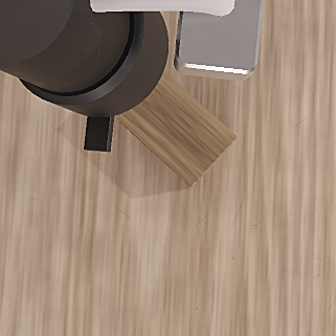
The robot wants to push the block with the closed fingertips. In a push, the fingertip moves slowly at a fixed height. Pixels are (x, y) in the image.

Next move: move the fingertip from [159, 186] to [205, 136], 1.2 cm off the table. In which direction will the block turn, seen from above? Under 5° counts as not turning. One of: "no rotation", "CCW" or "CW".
CCW
